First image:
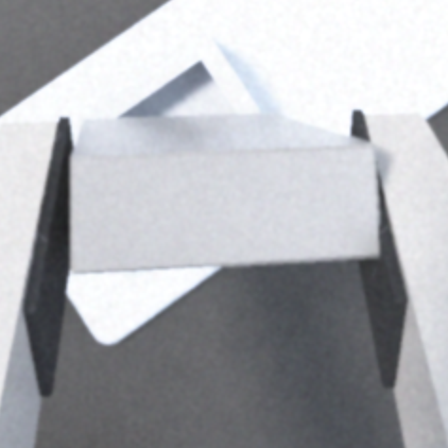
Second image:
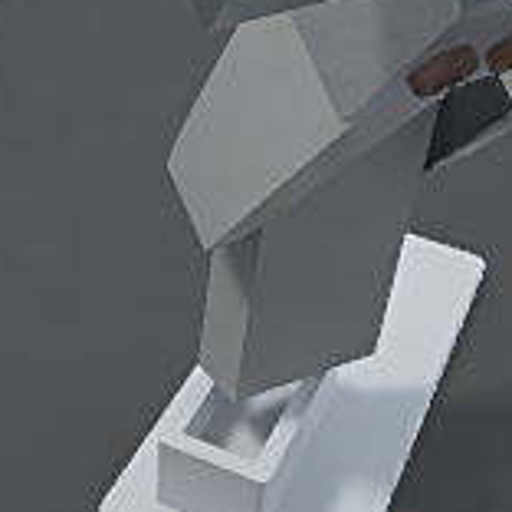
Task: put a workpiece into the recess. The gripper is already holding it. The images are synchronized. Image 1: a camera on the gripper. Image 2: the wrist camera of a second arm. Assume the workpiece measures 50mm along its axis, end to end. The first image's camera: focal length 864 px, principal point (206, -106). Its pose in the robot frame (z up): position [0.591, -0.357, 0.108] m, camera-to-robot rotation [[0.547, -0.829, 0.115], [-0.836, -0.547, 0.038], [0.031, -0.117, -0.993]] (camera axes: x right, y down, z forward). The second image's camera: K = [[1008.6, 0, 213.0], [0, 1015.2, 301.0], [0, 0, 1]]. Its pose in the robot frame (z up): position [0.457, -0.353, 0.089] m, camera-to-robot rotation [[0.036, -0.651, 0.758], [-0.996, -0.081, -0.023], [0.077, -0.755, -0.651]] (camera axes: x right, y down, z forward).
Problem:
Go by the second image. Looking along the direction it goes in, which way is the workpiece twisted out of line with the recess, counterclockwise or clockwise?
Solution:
It's twisted 33° clockwise out of line.

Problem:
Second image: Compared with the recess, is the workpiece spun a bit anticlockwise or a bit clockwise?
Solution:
clockwise

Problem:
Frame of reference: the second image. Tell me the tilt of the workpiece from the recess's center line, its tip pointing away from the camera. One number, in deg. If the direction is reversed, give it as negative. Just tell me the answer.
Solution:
-6

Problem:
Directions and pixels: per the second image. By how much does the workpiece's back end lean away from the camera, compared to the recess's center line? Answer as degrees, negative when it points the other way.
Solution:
+6

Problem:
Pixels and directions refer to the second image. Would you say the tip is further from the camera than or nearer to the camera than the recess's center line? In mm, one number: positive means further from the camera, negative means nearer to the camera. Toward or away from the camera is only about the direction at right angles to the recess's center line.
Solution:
+4.0

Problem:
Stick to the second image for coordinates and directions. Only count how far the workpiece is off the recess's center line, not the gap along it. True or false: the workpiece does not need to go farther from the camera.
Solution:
True
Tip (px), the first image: (179, 150)
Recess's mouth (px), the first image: (140, 150)
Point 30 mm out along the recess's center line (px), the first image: (128, 196)
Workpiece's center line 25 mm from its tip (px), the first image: (198, 172)
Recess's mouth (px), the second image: (257, 383)
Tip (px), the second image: (288, 361)
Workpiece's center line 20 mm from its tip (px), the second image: (309, 254)
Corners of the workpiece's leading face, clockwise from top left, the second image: (197, 366), (336, 322), (374, 356), (233, 405)
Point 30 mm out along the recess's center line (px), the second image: (279, 229)
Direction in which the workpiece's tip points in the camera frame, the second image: [-0.11, 0.82, 0.57]
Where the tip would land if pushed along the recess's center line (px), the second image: (286, 370)
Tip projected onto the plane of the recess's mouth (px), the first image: (179, 147)
